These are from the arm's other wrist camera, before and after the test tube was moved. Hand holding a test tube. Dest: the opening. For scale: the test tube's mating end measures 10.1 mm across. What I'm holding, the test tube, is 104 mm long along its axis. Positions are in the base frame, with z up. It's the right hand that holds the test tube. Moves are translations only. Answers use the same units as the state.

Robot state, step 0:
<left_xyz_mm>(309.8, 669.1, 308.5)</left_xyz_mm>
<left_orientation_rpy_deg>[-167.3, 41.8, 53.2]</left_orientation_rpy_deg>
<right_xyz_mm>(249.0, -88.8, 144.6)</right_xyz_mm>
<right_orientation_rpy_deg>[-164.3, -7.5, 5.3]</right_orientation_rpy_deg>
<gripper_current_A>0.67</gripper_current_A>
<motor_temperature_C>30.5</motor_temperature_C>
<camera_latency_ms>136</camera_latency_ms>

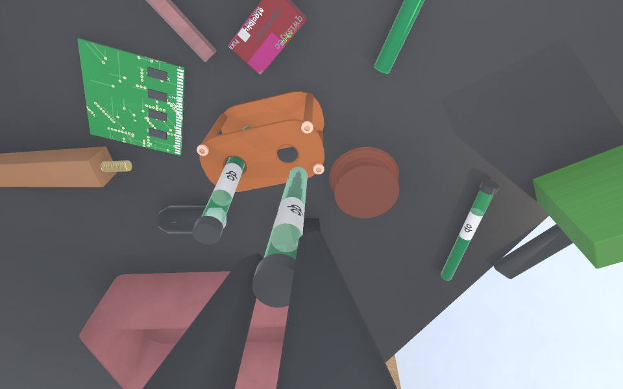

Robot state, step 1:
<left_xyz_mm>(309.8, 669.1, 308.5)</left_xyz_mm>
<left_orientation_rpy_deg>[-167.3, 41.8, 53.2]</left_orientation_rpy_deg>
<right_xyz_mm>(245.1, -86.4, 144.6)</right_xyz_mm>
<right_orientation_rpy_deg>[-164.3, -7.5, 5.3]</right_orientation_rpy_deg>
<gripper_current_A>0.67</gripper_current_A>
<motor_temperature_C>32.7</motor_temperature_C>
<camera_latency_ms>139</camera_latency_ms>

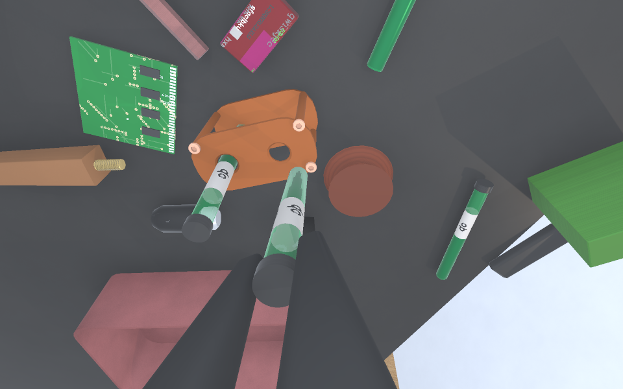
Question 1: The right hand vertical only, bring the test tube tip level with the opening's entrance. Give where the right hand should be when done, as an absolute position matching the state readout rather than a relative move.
(245.1, -86.4, 132.8)
